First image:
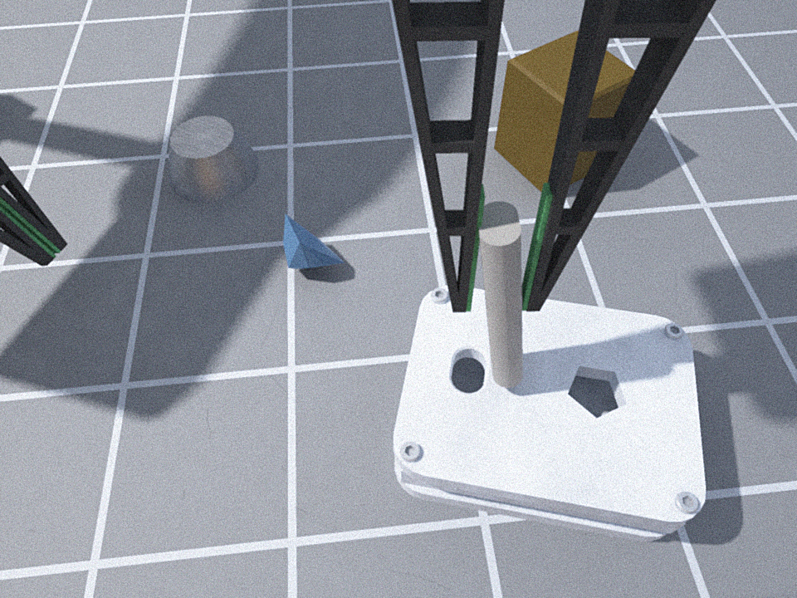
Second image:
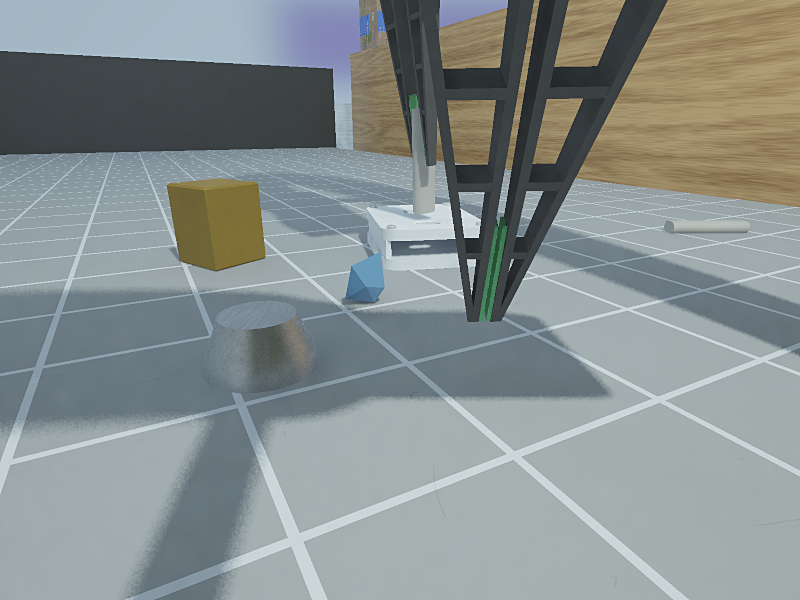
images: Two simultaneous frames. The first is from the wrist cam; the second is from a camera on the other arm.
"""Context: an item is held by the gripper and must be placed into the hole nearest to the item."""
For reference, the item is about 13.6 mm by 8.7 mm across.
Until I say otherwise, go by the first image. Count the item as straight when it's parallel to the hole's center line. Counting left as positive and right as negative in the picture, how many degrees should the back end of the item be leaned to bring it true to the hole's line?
-10°
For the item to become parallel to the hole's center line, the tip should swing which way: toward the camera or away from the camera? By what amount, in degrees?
Away, 2 degrees
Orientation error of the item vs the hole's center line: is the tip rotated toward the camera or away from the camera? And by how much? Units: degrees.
Toward, 2 degrees
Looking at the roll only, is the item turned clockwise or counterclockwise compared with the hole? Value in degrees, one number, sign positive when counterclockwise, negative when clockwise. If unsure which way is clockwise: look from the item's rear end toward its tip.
11
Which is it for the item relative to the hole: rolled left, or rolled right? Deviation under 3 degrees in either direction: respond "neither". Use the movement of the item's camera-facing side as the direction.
Right
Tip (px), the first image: (506, 367)
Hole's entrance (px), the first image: (469, 369)
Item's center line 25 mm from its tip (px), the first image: (503, 315)
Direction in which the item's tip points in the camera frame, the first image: [0.17, 0.62, 0.76]
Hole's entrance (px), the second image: (427, 222)
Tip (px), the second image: (423, 211)
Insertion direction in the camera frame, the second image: [0.00, 0.93, 0.36]
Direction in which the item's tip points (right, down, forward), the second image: [0.02, 0.85, 0.52]
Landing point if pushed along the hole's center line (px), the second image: (423, 219)
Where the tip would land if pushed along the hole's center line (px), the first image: (504, 375)
